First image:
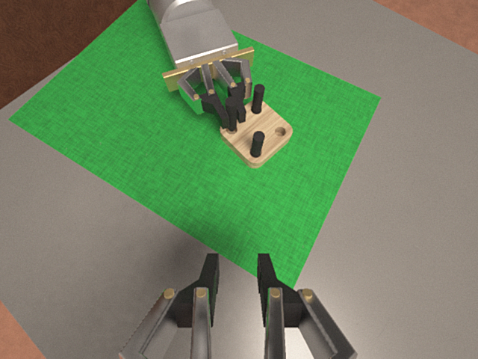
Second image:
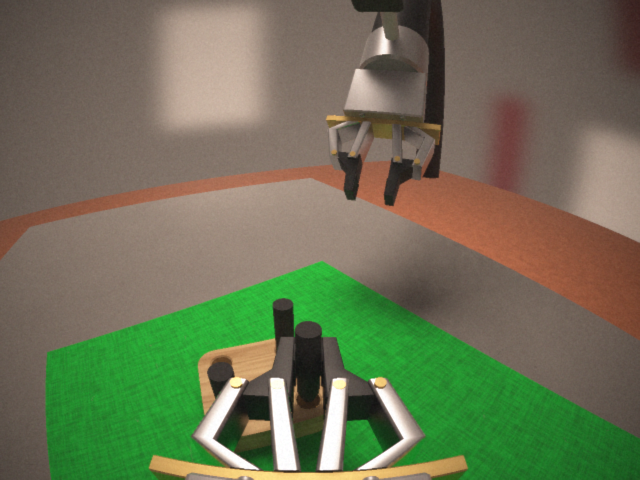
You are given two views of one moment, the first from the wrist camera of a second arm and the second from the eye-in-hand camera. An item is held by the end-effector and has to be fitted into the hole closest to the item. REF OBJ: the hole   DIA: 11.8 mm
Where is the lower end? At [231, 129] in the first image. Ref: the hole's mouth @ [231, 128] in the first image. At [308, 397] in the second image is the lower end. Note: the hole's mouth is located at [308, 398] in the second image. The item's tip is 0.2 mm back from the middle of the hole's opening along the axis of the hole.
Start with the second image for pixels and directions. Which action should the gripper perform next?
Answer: It's lined up and straight, so push it straight in.
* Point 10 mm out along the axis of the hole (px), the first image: [231, 123]
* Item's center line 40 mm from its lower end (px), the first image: [231, 105]
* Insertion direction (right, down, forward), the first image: [-0.02, 0.32, 0.95]
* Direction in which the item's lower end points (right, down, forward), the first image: [-0.02, 0.32, 0.95]
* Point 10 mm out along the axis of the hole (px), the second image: [308, 386]
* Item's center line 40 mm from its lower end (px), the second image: [308, 339]
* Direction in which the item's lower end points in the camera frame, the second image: [0.00, 0.92, 0.40]
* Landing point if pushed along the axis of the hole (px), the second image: [308, 397]
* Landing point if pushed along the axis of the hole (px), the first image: [231, 129]
